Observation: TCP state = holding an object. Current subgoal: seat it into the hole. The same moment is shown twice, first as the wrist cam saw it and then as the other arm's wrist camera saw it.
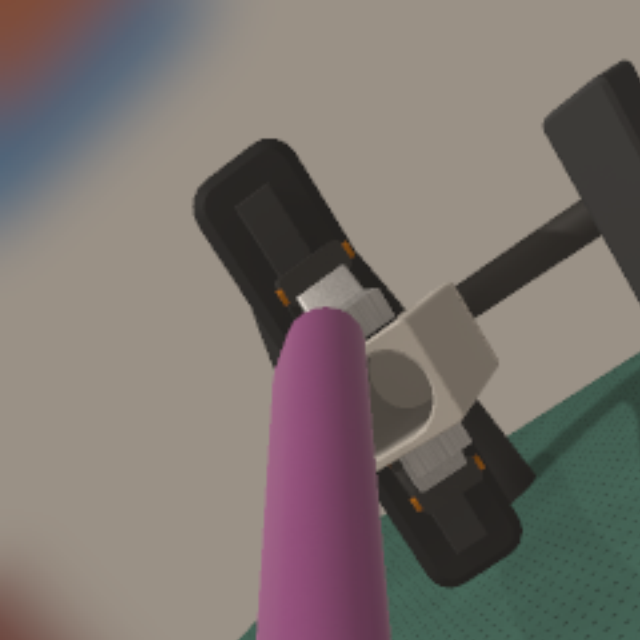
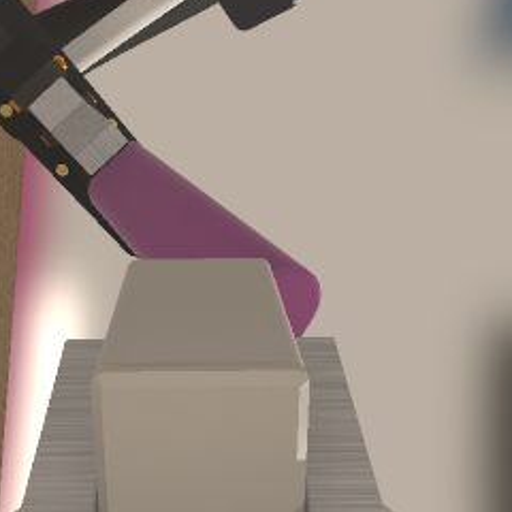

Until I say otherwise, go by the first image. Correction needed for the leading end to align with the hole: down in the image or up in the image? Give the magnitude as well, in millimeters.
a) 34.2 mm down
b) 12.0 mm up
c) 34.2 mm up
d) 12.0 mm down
d
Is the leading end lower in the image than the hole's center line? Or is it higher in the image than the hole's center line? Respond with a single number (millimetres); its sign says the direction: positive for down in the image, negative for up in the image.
-12.0
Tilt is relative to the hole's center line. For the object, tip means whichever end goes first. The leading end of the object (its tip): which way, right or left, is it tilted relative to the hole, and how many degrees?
Left, 19°
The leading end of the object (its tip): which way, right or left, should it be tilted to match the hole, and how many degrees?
Right, 19°
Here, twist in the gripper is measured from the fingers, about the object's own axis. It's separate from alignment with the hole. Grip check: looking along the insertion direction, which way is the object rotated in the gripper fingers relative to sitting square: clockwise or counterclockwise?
Clockwise
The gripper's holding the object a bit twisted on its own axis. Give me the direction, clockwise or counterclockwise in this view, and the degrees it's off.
Clockwise, 20°
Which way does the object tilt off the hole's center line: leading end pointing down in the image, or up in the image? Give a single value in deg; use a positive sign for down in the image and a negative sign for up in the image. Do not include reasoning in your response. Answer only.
-13
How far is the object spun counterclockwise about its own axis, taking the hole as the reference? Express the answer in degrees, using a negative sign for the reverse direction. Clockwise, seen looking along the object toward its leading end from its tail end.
31
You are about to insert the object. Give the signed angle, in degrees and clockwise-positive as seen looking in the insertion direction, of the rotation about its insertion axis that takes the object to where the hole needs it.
+31°
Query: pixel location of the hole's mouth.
[372, 409]
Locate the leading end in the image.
[318, 361]
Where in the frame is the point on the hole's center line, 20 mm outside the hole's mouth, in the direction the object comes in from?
[344, 437]
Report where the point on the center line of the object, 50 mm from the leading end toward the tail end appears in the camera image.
[319, 506]
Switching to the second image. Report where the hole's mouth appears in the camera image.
[199, 346]
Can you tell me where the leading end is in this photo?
[276, 325]
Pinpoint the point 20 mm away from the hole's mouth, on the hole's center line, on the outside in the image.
[198, 309]
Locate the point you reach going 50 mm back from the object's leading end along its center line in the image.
[183, 237]
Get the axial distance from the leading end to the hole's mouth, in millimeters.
10.4 mm
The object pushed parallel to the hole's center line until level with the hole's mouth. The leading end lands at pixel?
[282, 346]
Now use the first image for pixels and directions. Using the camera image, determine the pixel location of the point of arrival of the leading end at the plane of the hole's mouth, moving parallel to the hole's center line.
[334, 349]
